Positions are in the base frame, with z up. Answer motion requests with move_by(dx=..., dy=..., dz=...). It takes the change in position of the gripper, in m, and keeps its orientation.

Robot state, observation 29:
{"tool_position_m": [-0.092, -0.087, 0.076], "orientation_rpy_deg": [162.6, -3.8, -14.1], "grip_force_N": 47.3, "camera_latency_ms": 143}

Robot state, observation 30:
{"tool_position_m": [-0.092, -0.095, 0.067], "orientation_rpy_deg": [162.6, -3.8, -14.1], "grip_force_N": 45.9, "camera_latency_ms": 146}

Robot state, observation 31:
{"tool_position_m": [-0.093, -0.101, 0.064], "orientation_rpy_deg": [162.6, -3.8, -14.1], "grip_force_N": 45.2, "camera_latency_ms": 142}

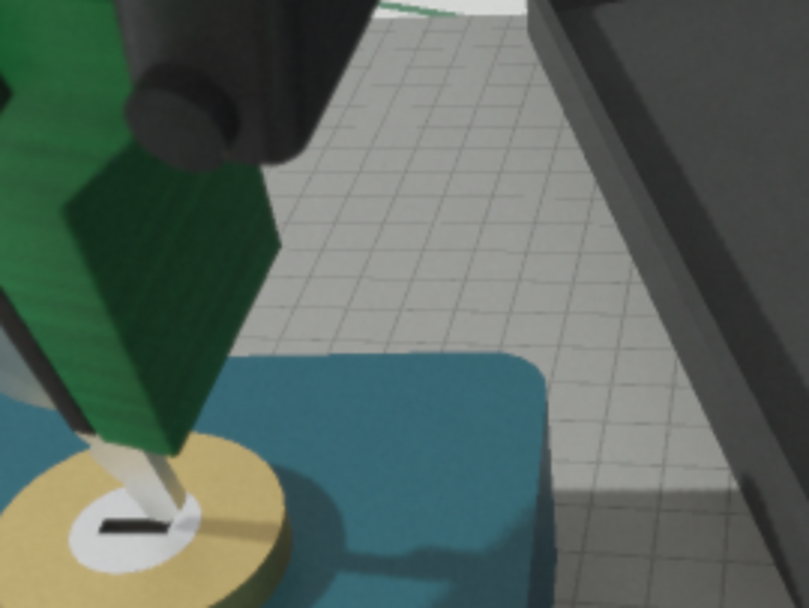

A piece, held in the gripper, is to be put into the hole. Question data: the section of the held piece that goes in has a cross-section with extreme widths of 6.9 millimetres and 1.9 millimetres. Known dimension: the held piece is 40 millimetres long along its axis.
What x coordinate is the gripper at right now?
-0.093
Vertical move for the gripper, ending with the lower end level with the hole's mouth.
move_by(dx=0.000, dy=0.000, dz=-0.002)
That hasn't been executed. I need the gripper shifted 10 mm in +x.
move_by(dx=0.010, dy=0.000, dz=0.000)
